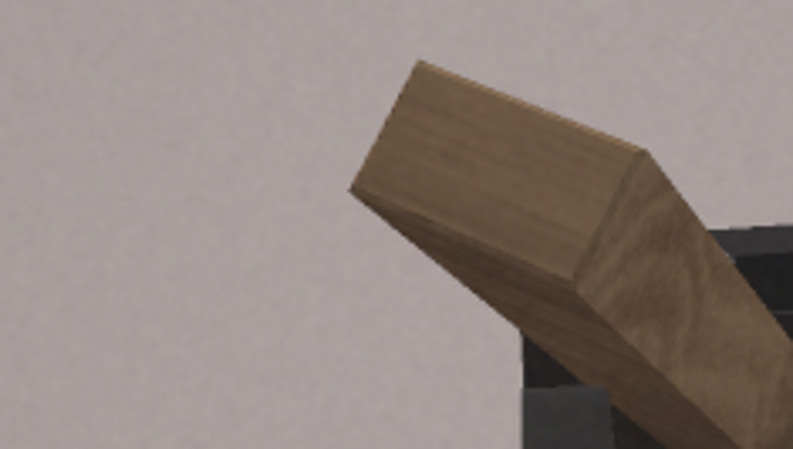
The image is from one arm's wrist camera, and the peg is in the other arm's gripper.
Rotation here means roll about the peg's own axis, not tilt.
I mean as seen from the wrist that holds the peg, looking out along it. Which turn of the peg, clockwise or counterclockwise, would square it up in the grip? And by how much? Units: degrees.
clockwise, 26.5 degrees
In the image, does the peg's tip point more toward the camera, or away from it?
toward
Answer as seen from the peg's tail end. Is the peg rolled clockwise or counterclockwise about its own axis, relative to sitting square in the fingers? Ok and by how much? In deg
counterclockwise, 26.5 degrees
